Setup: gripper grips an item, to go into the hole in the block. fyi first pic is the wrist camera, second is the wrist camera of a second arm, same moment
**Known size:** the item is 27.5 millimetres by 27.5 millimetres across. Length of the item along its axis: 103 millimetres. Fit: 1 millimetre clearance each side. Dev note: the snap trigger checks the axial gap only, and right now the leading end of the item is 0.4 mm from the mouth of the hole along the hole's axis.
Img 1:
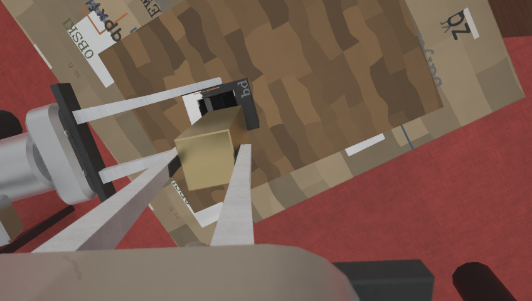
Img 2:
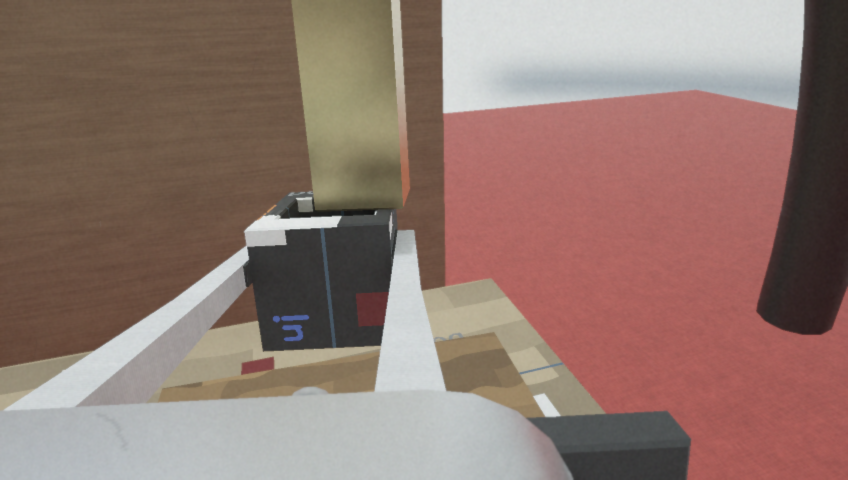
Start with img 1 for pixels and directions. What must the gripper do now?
Twist the item 4° counterclockwise, as seen from its tail end. Shift the item 6.5 mm left and 9.4 mm up in the image. Then slide it straight in.
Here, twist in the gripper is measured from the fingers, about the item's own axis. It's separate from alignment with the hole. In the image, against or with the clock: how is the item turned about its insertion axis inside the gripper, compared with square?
against the clock
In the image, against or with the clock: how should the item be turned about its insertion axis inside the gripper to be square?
with the clock
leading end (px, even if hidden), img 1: (228, 124)
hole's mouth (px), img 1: (220, 113)
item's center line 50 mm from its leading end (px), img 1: (221, 138)
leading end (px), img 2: (366, 200)
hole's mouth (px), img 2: (332, 205)
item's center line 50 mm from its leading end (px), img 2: (353, 40)
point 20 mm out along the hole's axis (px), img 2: (326, 143)
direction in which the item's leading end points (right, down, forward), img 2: [0.04, 0.95, 0.30]
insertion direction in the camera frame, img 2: [0.04, 0.96, 0.29]
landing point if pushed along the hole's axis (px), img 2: (366, 201)
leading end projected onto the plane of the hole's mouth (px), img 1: (229, 124)
